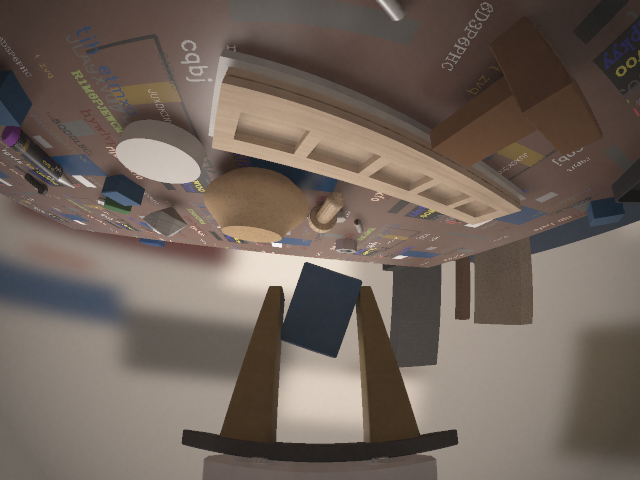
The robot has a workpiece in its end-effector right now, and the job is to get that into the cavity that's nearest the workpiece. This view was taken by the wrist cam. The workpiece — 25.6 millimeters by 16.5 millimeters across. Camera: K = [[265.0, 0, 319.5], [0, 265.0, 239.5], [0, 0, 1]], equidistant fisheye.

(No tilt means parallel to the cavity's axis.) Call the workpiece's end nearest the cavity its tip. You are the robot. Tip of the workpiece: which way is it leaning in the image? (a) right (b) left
a
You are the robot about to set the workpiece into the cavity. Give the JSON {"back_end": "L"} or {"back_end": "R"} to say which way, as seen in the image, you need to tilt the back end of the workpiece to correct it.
{"back_end": "R"}
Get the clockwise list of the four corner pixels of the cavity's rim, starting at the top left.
(324, 135), (381, 156), (358, 173), (306, 157)
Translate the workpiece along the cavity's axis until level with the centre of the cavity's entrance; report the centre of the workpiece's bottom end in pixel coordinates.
(340, 161)
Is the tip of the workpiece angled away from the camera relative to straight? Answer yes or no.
no
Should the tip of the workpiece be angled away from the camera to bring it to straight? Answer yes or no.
yes
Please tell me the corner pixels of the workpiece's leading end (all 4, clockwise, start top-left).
(306, 261), (361, 280), (356, 281), (308, 265)
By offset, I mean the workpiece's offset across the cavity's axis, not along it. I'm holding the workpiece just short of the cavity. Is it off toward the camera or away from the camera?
It's off away from the camera.
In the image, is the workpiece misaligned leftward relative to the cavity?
Yes
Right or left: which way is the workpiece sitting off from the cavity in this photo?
left
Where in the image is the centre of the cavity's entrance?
(343, 156)
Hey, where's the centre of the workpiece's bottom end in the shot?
(333, 272)
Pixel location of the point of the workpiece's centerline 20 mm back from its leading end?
(318, 314)
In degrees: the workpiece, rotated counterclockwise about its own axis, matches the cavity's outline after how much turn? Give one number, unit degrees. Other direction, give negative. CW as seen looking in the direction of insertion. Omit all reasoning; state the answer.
-24
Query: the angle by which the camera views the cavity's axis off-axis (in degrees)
58°
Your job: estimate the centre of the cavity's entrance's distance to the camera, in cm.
13.3 cm
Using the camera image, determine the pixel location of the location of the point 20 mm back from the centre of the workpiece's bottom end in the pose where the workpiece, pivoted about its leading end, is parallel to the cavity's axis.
(330, 317)
